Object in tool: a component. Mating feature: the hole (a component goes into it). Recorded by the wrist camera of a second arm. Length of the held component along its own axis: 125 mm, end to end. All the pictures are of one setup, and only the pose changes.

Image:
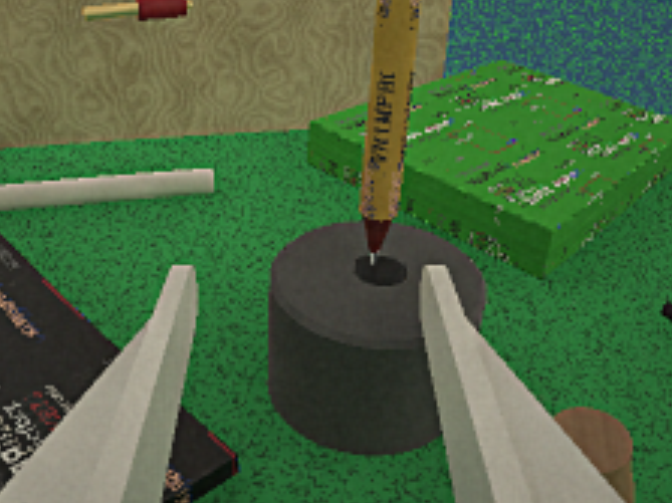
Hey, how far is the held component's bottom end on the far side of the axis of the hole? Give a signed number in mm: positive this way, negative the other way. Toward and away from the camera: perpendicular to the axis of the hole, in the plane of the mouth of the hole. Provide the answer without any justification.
+1.1
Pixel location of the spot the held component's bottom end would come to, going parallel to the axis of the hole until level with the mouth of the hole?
[372, 265]
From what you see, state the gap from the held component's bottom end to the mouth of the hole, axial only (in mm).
0.9 mm

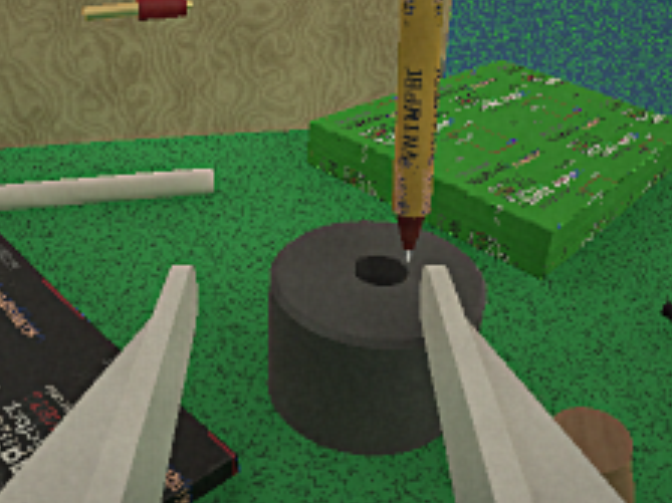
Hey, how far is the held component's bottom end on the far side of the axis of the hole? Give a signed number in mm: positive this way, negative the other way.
+2.9
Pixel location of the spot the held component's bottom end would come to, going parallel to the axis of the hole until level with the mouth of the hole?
[406, 265]
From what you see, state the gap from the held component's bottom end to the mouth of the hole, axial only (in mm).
1.4 mm

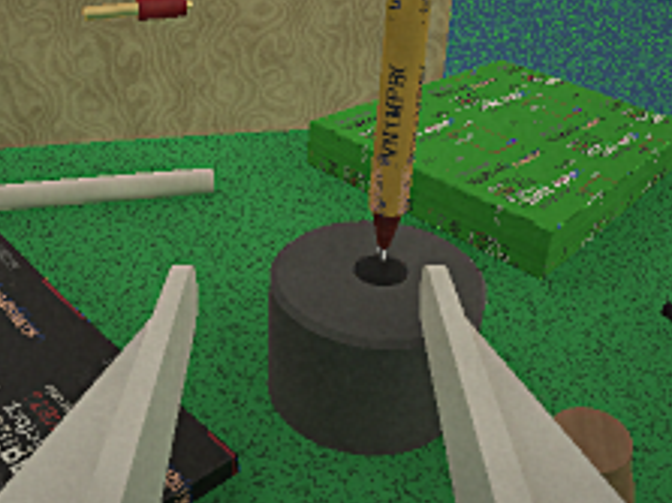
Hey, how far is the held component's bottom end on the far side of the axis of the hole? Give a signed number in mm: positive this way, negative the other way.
0.0
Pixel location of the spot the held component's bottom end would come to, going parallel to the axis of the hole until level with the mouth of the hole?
[380, 269]
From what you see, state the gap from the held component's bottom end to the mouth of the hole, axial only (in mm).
2.8 mm

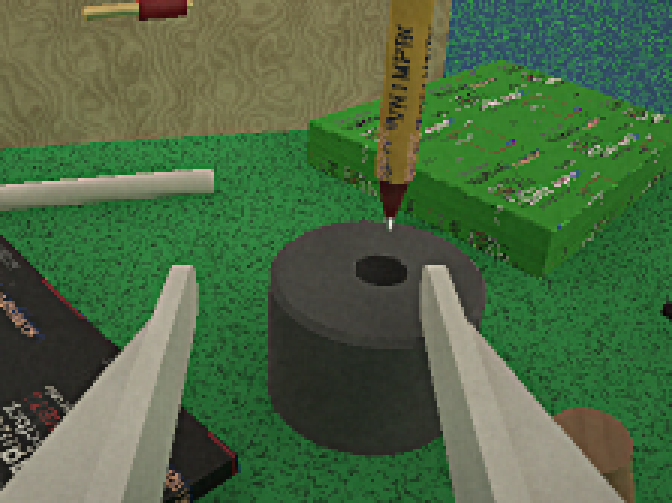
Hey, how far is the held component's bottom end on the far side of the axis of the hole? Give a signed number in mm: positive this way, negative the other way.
-0.3
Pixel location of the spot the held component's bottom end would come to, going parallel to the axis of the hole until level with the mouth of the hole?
[383, 270]
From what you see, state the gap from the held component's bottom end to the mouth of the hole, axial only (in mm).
10.8 mm

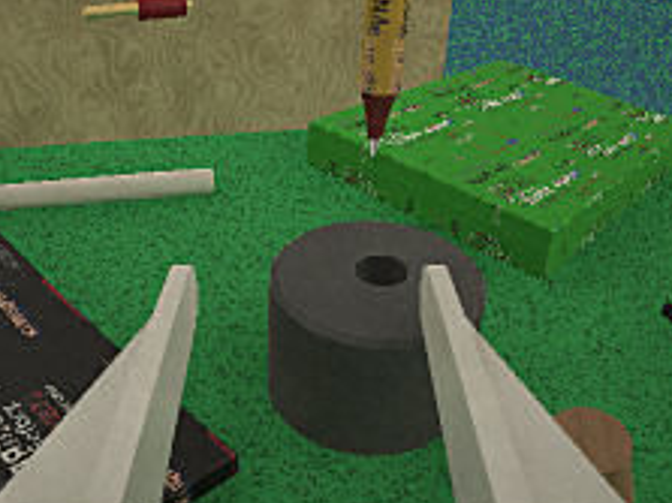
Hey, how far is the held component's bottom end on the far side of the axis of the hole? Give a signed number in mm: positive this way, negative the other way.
-0.9
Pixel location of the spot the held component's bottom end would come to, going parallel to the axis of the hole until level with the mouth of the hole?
[361, 269]
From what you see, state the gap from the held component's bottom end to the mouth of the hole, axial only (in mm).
28.4 mm

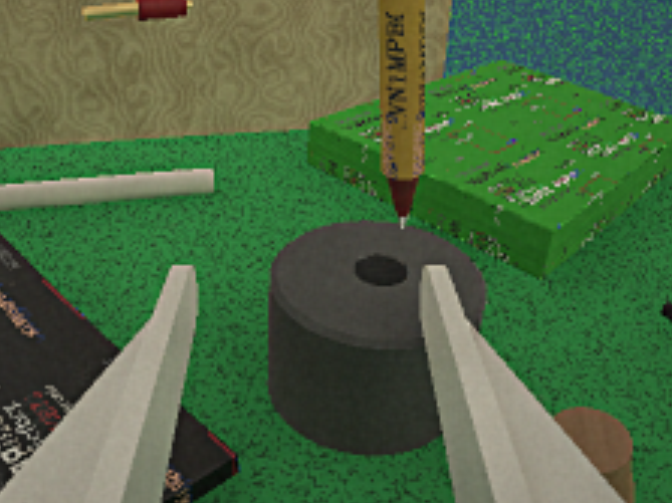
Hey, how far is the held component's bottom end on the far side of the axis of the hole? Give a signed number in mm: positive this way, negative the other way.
-6.6
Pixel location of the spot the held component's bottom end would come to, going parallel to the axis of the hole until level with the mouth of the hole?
[394, 288]
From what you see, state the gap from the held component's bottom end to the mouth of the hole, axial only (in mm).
15.2 mm
